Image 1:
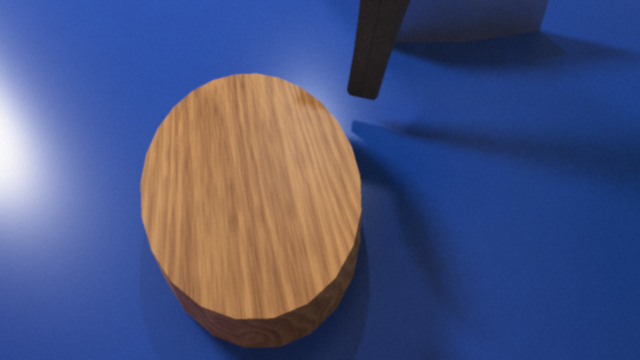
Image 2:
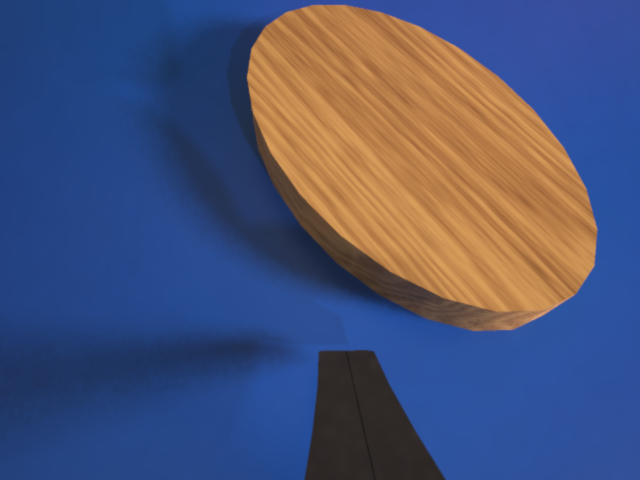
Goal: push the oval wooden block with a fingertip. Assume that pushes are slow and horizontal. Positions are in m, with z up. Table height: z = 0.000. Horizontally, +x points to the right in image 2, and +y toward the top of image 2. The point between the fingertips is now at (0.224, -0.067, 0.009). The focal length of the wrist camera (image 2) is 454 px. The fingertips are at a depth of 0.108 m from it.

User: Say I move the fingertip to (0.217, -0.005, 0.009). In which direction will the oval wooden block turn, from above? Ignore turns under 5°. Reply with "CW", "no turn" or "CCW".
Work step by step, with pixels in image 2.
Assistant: The push goes from (345, 358) to (318, 148).
In image 2, it goes mostly up.
The center of mass is at (401, 148).
The push's line passes left of the center of mass.
Pushing up, left of the center of mass, turns it clockwise.
Answer: CW
